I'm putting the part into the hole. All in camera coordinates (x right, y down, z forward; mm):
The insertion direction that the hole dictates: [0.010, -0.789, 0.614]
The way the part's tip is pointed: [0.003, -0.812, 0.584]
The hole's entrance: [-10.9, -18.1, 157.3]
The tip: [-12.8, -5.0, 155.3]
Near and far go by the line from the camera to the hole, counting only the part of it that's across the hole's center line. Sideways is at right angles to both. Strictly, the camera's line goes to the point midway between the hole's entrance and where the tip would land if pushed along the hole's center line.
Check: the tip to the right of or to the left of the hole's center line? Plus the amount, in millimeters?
left, 1.0 mm
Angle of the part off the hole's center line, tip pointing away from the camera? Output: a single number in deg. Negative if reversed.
-2
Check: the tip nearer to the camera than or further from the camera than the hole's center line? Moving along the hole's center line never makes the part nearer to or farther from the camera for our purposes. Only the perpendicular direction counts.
further
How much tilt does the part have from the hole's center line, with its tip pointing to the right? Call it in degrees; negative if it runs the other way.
-1
